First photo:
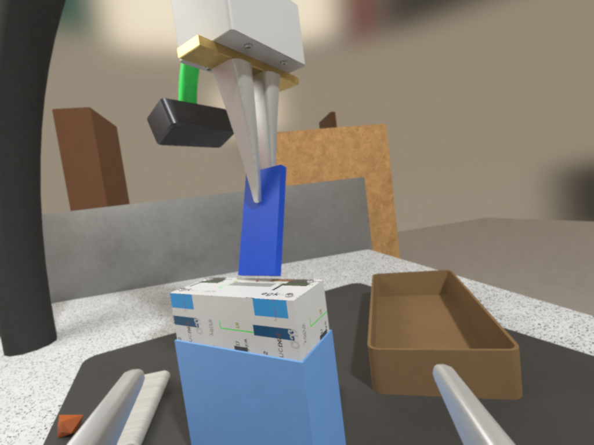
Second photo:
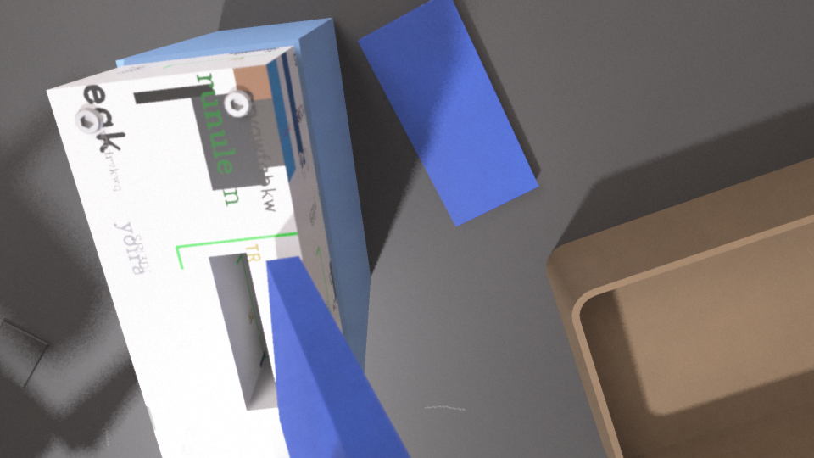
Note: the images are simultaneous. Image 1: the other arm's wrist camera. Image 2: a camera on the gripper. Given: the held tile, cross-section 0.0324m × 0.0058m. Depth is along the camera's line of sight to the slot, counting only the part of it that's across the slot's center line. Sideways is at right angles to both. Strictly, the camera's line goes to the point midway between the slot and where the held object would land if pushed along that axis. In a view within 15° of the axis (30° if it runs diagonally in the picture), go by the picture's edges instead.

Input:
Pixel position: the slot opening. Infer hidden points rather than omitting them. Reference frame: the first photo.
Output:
[251, 284]

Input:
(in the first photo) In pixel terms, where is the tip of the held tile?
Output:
[258, 275]

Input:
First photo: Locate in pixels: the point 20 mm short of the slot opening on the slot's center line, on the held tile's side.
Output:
[246, 252]

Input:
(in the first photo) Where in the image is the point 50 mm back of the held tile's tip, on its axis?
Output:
[263, 201]

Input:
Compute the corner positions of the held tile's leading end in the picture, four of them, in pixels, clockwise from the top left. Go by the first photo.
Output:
[238, 275], [274, 275], [280, 276], [244, 275]

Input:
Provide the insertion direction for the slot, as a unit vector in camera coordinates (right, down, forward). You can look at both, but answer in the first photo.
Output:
[0.13, 0.99, 0.08]

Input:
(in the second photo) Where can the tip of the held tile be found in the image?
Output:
[288, 340]

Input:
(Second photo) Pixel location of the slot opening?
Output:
[246, 336]

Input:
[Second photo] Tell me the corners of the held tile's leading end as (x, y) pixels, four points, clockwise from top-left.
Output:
[265, 259], [298, 255], [308, 412], [278, 418]

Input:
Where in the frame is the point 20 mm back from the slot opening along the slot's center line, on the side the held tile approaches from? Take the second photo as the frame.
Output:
[219, 402]

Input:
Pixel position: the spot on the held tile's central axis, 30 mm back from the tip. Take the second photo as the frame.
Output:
[326, 440]

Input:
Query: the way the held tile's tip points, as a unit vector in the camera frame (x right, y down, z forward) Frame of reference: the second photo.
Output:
[-0.35, -0.31, 0.89]

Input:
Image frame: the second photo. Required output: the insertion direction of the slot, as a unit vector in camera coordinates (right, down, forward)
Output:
[-0.02, -0.36, 0.93]

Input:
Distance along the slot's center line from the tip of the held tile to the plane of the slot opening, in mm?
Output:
3.1 mm

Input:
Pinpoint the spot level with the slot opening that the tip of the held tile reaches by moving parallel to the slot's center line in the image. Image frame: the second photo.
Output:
[290, 331]

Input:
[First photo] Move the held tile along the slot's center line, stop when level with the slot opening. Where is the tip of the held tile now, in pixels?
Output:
[259, 280]

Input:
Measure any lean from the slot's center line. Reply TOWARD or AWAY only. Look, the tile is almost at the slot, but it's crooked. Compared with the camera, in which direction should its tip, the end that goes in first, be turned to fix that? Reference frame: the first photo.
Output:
AWAY

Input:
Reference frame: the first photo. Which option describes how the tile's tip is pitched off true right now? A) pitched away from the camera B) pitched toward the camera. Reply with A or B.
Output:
B

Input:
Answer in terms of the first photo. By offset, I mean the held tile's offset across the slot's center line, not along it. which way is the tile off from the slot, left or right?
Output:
right

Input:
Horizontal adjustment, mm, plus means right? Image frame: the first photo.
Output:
-5.3 mm

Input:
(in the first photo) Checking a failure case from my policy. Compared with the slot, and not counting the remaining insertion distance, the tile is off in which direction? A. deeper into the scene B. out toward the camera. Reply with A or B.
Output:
A

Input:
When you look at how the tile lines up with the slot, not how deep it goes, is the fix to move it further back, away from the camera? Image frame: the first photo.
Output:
No

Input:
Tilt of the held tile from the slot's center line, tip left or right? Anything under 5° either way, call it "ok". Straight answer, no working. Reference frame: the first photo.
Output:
Left

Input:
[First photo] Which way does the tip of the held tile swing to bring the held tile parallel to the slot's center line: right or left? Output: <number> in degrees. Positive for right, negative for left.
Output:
12

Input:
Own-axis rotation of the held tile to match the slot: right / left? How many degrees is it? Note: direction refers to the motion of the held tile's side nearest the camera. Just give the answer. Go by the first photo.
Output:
Right, 7°
